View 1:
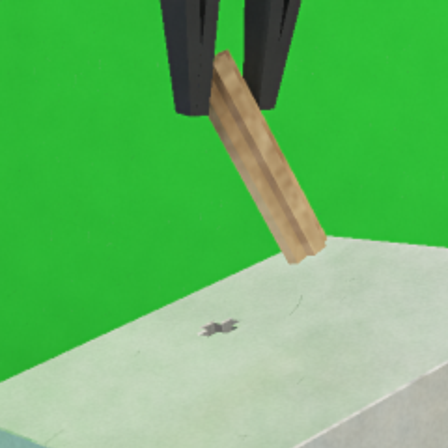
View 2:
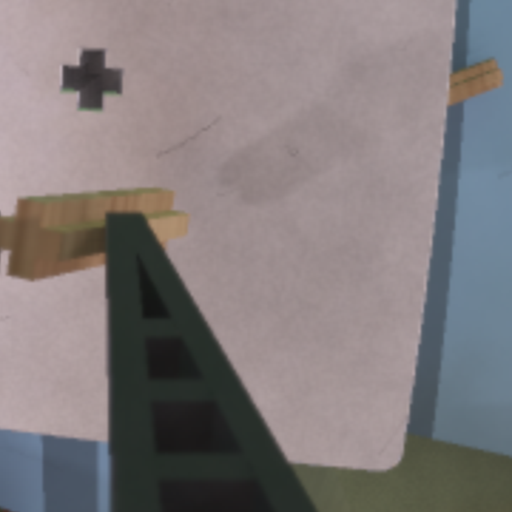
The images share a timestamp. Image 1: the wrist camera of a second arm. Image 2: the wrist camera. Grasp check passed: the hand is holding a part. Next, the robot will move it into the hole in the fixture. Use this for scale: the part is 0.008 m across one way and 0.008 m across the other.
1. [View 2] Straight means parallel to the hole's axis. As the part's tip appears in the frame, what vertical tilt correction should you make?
Tip tilted up
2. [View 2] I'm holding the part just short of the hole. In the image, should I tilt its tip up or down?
Up
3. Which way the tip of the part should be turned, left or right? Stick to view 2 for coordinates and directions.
It should be turned to the left.
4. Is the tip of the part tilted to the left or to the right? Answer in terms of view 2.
The tip is tilted to the right.
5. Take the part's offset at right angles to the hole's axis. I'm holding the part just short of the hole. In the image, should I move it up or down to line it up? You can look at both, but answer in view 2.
up
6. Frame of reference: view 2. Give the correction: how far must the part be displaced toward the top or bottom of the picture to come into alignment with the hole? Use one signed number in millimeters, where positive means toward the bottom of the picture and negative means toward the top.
-16.1 mm
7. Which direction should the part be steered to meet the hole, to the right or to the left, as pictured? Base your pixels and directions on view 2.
It should be steered to the left.
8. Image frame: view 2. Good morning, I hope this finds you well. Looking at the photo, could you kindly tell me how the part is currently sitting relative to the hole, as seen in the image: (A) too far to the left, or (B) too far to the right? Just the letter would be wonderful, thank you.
B
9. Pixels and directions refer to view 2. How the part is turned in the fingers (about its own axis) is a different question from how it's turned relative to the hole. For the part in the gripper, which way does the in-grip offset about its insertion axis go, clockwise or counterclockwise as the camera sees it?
clockwise
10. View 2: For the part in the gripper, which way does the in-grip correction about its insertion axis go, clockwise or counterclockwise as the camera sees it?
counterclockwise
